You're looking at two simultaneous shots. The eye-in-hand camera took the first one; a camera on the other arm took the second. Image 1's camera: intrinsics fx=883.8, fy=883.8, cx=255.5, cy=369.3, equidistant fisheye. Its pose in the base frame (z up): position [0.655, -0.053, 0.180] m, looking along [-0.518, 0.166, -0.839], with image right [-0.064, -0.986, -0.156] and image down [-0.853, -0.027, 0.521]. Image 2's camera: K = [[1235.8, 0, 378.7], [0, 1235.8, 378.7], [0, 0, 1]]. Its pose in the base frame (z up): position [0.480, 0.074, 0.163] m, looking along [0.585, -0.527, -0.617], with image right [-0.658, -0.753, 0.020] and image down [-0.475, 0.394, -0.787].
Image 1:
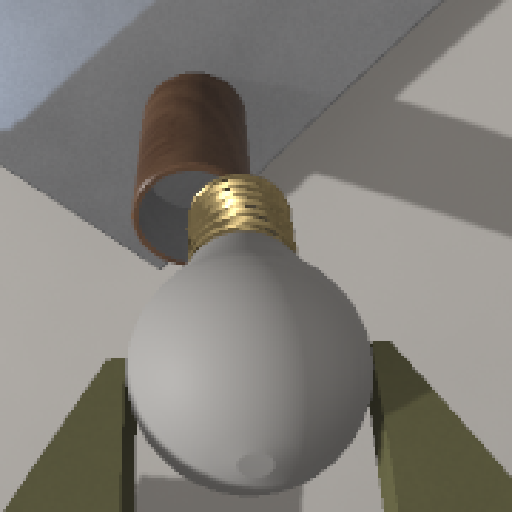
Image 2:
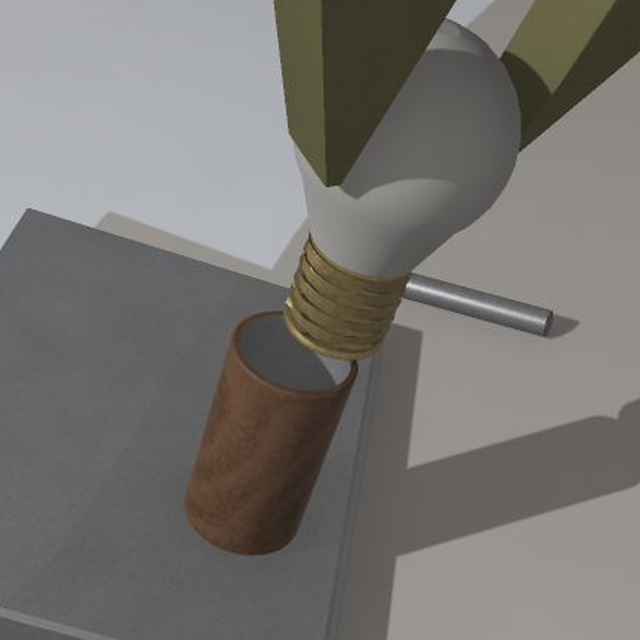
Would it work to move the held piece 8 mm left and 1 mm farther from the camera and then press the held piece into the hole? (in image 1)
Yes. It's already straight, so go ahead.

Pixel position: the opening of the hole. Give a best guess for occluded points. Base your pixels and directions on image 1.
(192, 217)

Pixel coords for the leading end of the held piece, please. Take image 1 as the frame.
(239, 215)

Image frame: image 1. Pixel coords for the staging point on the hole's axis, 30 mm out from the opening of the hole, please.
(191, 336)

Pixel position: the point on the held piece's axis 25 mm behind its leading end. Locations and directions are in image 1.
(246, 314)

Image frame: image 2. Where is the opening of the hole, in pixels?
(295, 351)

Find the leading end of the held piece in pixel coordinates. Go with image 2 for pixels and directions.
(333, 327)

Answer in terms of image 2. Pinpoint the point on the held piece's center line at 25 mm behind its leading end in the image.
(381, 198)

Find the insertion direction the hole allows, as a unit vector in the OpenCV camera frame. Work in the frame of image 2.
[-0.29, 0.74, 0.61]

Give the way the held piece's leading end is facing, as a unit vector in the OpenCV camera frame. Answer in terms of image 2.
[-0.30, 0.73, 0.62]

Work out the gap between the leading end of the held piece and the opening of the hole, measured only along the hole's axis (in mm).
2

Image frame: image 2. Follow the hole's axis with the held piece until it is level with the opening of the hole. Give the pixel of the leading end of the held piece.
(329, 336)

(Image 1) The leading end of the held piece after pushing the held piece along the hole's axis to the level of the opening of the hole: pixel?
(239, 208)

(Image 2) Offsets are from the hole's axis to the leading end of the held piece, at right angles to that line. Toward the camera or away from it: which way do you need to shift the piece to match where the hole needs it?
Toward
